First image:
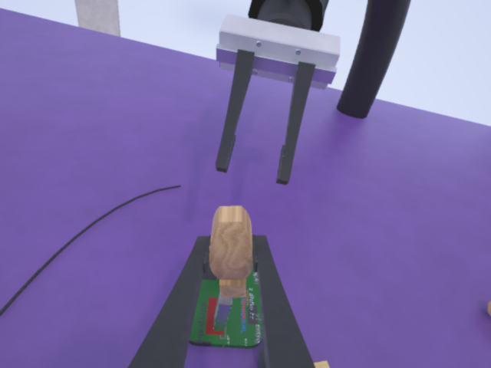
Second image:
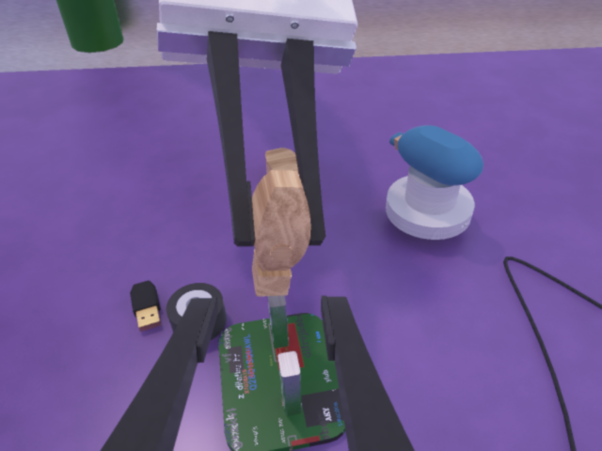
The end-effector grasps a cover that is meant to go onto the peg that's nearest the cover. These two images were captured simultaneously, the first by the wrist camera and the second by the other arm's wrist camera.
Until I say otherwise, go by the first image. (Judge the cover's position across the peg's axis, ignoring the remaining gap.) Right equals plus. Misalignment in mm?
2.5 mm
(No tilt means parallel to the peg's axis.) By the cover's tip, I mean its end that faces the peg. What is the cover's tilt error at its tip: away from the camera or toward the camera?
The tip is off by 2° away from the camera.
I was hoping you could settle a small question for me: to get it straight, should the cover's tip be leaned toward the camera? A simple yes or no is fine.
Yes
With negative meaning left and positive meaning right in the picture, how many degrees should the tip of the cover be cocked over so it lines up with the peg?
-10°
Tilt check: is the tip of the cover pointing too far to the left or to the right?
right
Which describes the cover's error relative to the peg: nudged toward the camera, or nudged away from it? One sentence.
It's nudged away from the camera.
